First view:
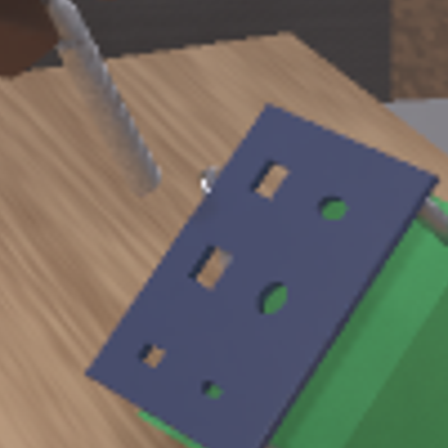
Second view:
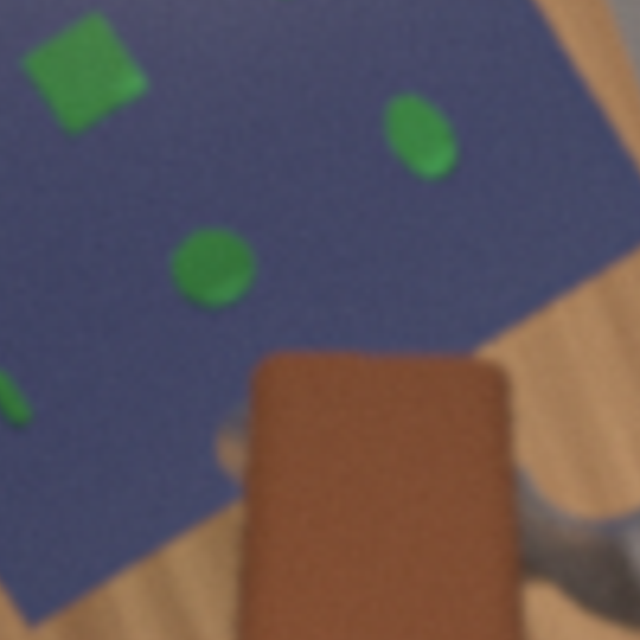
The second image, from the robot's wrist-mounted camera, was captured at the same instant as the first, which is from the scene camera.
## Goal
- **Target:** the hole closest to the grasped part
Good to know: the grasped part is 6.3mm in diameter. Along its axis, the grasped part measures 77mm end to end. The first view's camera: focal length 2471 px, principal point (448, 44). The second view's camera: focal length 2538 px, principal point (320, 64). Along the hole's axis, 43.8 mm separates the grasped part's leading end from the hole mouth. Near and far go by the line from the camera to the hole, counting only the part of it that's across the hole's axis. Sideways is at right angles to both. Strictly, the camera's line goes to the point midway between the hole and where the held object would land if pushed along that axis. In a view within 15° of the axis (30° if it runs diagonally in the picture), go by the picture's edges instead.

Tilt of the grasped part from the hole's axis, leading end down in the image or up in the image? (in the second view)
down
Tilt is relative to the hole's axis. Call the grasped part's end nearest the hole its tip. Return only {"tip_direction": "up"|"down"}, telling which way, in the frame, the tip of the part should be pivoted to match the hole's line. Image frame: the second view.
{"tip_direction": "up"}
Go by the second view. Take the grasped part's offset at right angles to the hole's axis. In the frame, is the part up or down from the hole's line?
It's down from the line in the frame.
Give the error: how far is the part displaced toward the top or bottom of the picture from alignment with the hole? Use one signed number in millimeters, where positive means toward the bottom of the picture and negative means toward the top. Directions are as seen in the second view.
+1.1 mm
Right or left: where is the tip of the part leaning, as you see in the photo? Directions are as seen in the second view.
left
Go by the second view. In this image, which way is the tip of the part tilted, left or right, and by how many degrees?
Left, 16 degrees
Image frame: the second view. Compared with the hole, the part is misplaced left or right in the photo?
Right
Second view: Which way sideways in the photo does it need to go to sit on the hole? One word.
left
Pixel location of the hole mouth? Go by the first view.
(272, 297)
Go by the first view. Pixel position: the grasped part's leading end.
(146, 185)
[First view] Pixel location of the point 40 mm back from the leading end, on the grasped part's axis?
(58, 13)
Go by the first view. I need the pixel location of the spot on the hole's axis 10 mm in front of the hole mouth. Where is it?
(242, 274)
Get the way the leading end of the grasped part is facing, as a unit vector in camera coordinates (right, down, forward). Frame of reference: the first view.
[0.32, 0.78, 0.54]
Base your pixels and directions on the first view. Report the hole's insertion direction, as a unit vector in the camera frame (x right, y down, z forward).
[0.52, 0.53, 0.67]
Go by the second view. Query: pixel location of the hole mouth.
(213, 269)
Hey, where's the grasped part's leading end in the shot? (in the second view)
(257, 441)
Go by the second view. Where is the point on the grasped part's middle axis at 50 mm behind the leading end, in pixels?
(563, 540)
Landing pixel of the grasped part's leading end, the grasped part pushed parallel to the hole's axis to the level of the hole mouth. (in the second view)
(240, 281)
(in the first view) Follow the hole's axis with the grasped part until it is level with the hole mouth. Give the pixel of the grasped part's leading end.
(282, 295)
